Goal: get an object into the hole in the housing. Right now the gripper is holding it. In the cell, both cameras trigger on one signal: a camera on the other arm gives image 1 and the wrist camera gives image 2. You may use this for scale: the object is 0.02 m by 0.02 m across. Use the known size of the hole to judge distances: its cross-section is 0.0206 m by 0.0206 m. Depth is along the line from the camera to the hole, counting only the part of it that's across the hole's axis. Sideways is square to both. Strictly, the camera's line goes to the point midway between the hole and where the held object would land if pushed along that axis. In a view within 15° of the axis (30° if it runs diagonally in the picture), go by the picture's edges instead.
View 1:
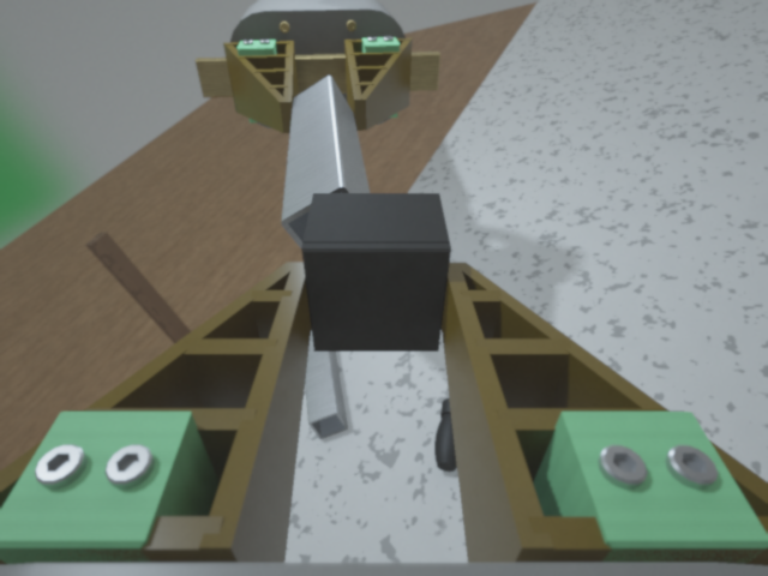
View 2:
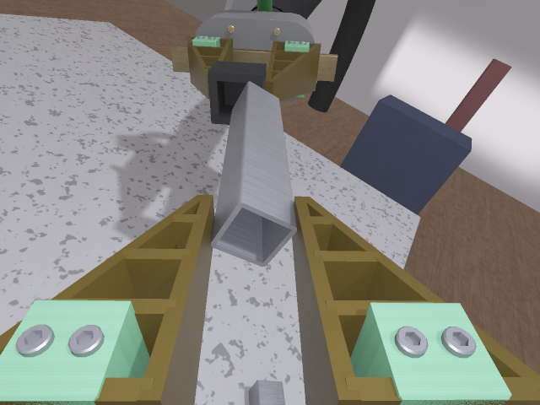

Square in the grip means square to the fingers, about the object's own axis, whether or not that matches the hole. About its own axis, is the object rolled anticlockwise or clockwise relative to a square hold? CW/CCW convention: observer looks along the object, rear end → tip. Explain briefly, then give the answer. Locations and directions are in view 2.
Across its tip, its midline runs from (239, 96) to (270, 114)
Square in the fingers, that would run from (237, 105) to (273, 106)
So it's rolled about 29° clockwise
Answer: clockwise
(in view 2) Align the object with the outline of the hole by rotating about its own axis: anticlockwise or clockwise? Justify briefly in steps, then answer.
Across its tip, its midline runs from (239, 96) to (270, 114)
Matched to the hole, that would run from (237, 105) to (273, 106)
So it's rolled about 29° clockwise
Answer: anticlockwise
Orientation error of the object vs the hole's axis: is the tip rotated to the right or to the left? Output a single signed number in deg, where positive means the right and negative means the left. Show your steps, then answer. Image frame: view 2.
Tip at (255, 105)
50 mm back along its center line: (254, 148)
If it were straight, that would be at (242, 146)
The difference has a component of 12.4 px to the right
At about 2.32 px/mm, that's 12.4 / 2.32 = 5.3 mm
Its rear end leans asin(5.3 / 50) = 6° that way, so its tip points to the left
Answer: -6
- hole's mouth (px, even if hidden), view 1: (376, 245)
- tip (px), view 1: (331, 231)
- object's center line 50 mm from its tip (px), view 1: (326, 157)
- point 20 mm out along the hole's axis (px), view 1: (376, 206)
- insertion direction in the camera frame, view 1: [0.00, 0.64, -0.77]
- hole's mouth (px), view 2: (235, 100)
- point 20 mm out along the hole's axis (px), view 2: (229, 113)
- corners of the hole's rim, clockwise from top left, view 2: (216, 80), (253, 83), (253, 119), (218, 116)
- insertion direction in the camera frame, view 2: [0.09, -0.60, 0.80]
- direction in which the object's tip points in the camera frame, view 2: [-0.02, -0.62, 0.79]
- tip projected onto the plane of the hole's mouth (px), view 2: (256, 101)
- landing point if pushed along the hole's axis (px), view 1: (330, 244)
